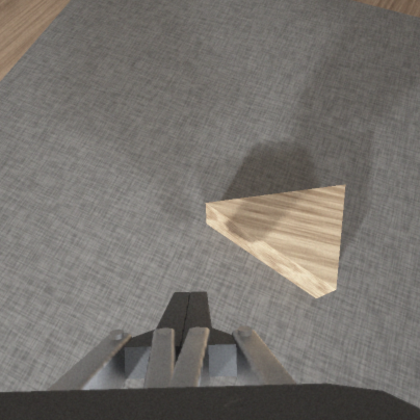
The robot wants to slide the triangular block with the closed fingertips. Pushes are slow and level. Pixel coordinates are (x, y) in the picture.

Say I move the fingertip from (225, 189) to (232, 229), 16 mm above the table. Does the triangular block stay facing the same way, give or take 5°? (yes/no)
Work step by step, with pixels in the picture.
In the picture, it goes mostly down.
The center of mass is at (287, 232).
The push's line passes left of the center of mass.
Pushing down, left of the center of mass, turns it counterclockwise.
Answer: no
